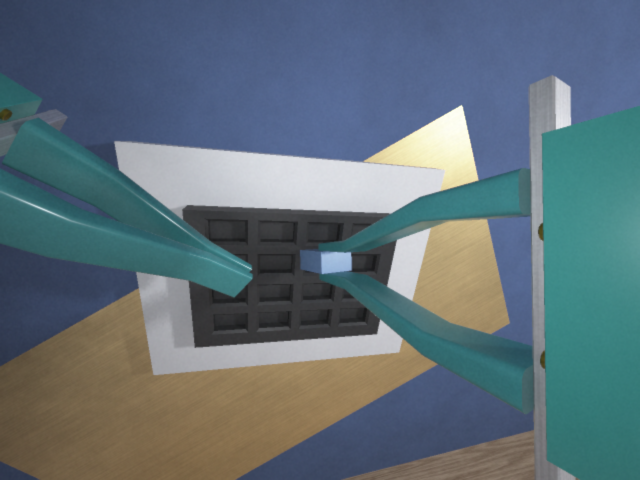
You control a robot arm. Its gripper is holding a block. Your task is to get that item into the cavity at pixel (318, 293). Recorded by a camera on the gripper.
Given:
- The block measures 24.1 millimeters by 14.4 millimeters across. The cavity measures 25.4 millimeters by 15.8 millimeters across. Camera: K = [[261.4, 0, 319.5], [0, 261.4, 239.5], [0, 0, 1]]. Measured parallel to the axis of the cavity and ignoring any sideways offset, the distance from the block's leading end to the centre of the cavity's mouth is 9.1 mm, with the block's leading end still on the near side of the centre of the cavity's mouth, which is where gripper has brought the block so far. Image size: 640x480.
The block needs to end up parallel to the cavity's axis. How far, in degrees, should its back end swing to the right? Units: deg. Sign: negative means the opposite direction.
-24

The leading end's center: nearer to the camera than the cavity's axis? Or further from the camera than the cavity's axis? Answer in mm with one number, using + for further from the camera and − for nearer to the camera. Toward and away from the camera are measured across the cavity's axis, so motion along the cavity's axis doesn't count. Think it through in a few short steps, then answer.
Leading end at (314, 258), cavity at (318, 293)
Gap along the axis ≈ 9.1 mm
Pushed straight in, it lands at (312, 253)
Its miss has a component of 38.8 px nearer to the camera
Scale that way ≈ 1.04 px/mm
Offset = 38.8 / 1.04 = 37.3 mm
Final answer: -37.3

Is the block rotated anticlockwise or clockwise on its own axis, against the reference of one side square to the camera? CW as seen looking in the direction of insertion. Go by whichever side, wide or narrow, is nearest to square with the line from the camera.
anticlockwise

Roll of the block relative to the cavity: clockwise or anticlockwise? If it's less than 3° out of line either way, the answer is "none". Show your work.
Across its leading end, its midline runs from (314, 249) to (314, 267)
Matched to the cavity, that would run from (314, 249) to (314, 267)
So it's rolled about 0°
Final answer: none

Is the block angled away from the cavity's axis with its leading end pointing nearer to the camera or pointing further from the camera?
further

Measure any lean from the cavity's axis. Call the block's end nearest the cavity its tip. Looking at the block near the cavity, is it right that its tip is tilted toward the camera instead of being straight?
No

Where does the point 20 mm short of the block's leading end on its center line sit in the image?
(328, 260)

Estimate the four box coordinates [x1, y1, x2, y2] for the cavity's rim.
[303, 284, 333, 301]

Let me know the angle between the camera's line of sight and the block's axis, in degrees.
29

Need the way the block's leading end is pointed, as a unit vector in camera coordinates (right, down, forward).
[-0.51, 0.00, 0.86]

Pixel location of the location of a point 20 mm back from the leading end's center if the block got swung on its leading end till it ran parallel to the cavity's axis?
(319, 270)
